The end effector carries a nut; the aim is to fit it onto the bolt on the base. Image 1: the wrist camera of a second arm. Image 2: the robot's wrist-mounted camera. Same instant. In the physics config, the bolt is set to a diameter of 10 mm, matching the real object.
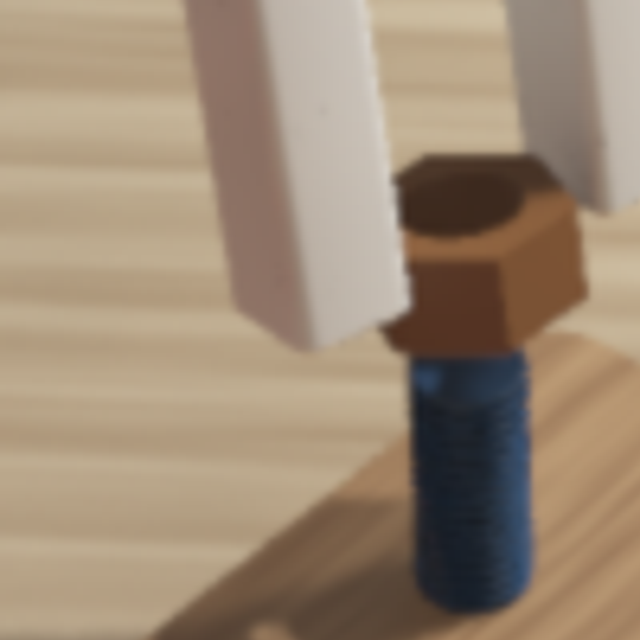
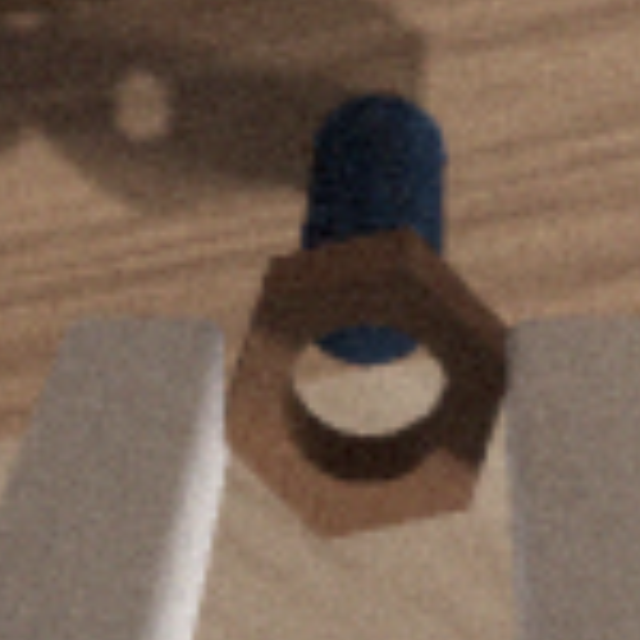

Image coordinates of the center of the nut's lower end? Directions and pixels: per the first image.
x=473, y=300
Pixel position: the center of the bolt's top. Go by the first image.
x=467, y=361
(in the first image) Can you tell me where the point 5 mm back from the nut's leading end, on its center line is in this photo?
x=465, y=244
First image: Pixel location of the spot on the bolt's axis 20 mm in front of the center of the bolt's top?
x=460, y=158
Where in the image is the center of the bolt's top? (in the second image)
x=366, y=304
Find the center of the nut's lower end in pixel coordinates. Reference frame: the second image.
x=369, y=358
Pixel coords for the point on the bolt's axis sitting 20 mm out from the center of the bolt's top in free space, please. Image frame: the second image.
x=352, y=467
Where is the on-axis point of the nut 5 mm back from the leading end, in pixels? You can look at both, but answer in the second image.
x=367, y=385
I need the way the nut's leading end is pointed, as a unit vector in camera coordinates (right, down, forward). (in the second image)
[0.00, -0.17, 0.99]
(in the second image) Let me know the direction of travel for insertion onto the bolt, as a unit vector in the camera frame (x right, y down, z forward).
[0.02, -0.35, 0.94]
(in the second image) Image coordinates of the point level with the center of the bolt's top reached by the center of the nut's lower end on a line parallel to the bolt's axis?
x=373, y=311
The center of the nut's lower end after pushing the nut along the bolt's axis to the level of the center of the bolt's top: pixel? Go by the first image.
x=475, y=362
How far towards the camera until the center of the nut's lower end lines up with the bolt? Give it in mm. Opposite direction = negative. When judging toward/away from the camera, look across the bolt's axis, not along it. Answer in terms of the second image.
0
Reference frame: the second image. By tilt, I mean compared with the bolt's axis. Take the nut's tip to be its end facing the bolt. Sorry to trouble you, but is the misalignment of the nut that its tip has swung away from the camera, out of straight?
Yes
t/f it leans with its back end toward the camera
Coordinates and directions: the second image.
true
